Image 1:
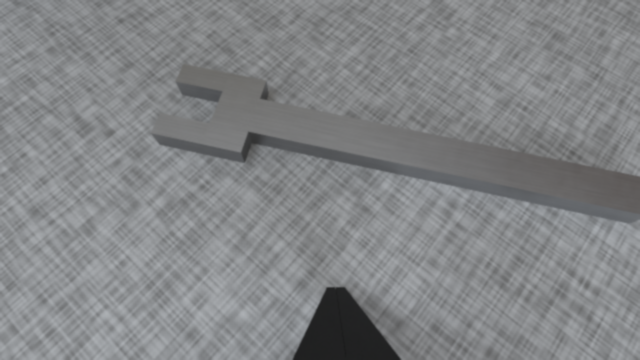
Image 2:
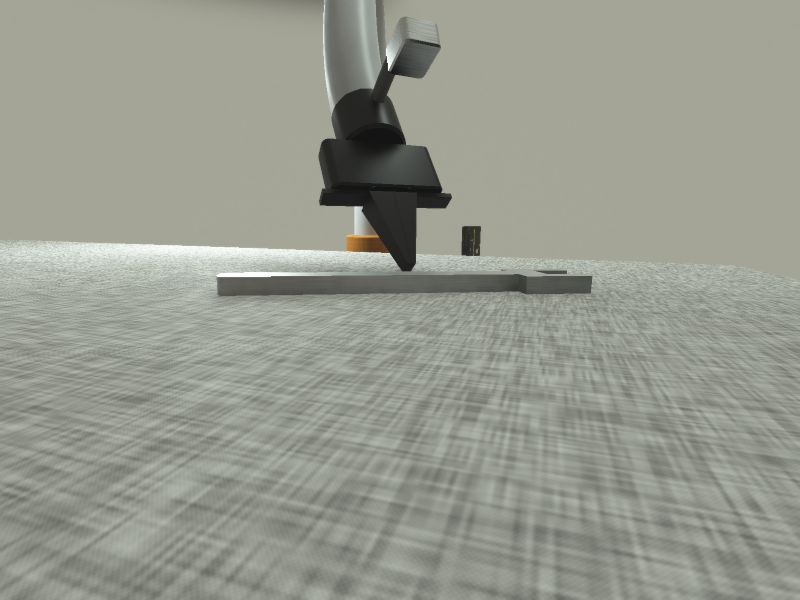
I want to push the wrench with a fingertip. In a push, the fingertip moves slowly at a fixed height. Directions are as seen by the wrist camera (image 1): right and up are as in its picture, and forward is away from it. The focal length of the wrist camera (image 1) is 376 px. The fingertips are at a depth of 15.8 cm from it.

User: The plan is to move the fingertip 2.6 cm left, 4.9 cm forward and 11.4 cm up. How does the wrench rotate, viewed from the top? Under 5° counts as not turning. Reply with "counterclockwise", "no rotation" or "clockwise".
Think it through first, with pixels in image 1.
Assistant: The push goes from (335, 298) to (284, 64).
In image 1, it goes mostly up.
The center of mass is at (375, 146).
The push's line passes left of the center of mass.
Pushing up, left of the center of mass, turns it clockwise.
Answer: clockwise

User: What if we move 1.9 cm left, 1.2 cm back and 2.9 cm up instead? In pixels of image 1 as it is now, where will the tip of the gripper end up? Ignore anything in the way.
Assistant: (286, 233)
